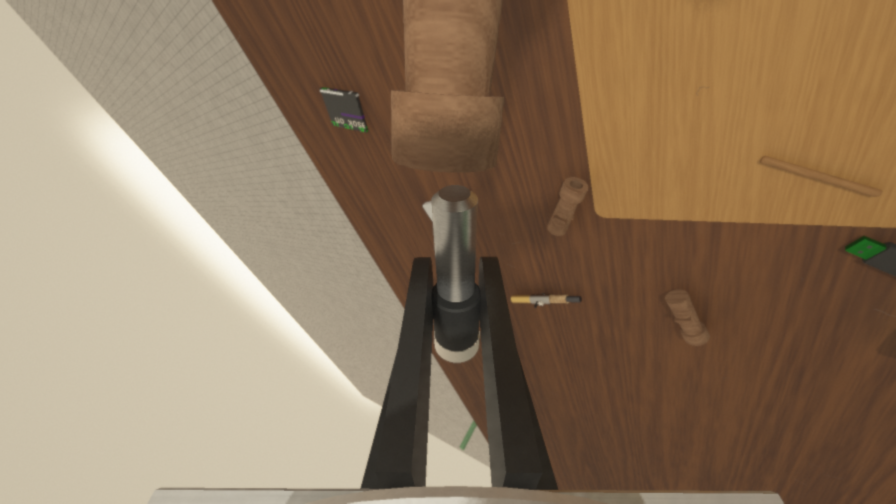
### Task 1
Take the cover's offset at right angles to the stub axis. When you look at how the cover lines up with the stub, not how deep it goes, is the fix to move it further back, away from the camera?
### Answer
Yes

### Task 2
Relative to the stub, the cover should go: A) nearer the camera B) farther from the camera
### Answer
B

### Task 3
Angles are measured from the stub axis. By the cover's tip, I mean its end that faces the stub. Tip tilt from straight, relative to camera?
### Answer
15° toward the camera.

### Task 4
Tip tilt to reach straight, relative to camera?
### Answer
15° away from the camera.

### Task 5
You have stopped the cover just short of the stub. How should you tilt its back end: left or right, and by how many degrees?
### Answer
Left, 5°

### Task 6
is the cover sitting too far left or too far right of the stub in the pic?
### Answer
too far left

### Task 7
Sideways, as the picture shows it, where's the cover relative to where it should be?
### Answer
Too far left
